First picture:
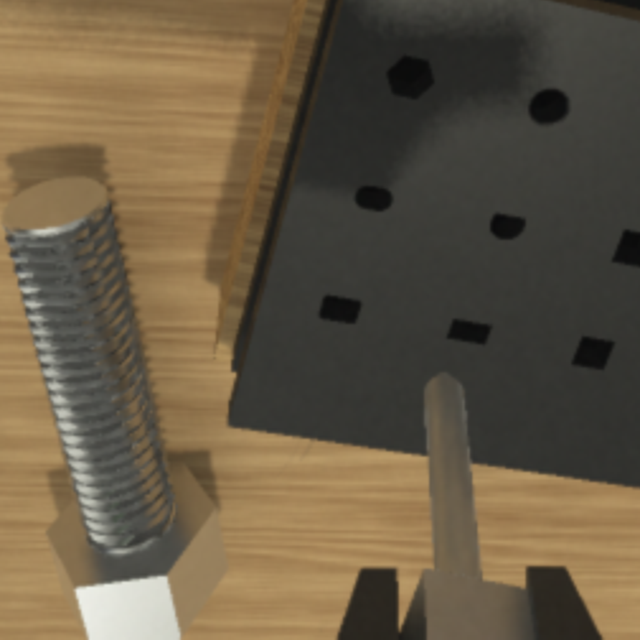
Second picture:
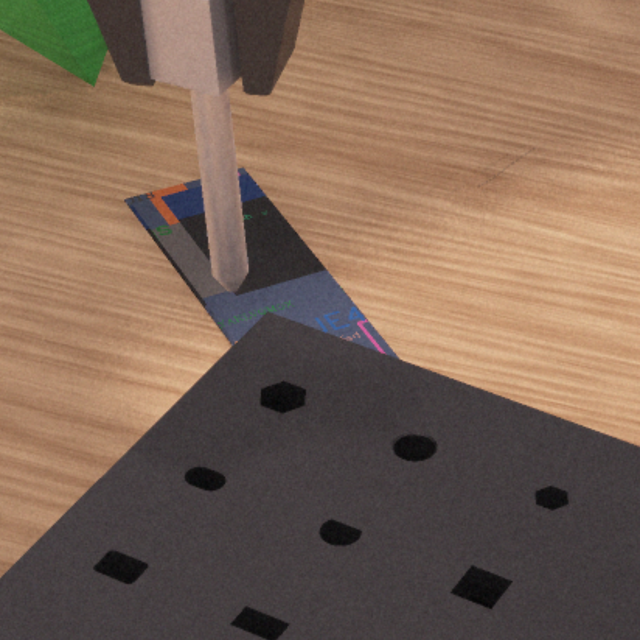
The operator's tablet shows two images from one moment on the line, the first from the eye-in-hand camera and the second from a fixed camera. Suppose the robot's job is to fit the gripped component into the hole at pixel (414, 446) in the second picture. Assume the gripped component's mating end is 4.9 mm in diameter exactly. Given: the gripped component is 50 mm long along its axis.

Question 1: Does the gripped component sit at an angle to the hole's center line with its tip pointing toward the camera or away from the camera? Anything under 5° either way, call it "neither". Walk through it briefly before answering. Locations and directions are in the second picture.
If it were straight, the gripped component would be seen about 53° from end-on
It's seen about 55° from end-on
Its rear end leans 55 - 53 = 2° away from the camera, so its tip points toward the camera
Answer: neither

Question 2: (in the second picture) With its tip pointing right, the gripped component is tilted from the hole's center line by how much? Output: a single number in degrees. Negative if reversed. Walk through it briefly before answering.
Tip at (232, 289)
30 mm back along its center line: (210, 100)
If it were straight, that would be at (228, 103)
The difference has a component of 18.3 px left
At about 7.77 px/mm, that's 18.3 / 7.77 = 2.4 mm
Its rear end leans asin(2.4 / 30) = 5° that way, so its tip points right
Answer: 5

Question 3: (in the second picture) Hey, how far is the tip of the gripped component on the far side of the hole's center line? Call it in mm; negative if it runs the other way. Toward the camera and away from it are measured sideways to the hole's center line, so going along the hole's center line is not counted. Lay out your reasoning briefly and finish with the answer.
The second picture: tip at (232, 289), hole at (414, 446)
The first picture: tip at (442, 376), hole at (549, 107)
Let g be the gap along the axis, d the offset away from the second picture's camera, and s the offset to the right in the second picture
s ≈ -25.8 mm
In the second picture it looks 20.5 mm out along the axis: 0.76 g + 0.64 d + 0.03 s = 20.5
In the first picture it looks 24.5 mm out along the axis: 0.49 g - 0.85 d + 0.18 s = 24.5
Solving: g = 38.3 mm, d = -12.2 mm
Answer: -12.2
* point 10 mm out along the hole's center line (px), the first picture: (564, 137)
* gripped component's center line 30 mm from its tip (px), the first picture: (458, 573)
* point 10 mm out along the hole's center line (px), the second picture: (416, 393)
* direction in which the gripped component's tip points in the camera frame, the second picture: [0.04, 0.82, 0.57]
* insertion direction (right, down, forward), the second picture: [-0.04, 0.81, 0.58]
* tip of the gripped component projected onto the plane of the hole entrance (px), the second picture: (236, 502)
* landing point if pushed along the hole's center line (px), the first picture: (410, 217)

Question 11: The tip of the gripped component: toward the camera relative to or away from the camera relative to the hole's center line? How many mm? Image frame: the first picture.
away, 10.9 mm

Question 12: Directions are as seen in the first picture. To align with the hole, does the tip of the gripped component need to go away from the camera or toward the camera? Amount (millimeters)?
toward, 10.9 mm
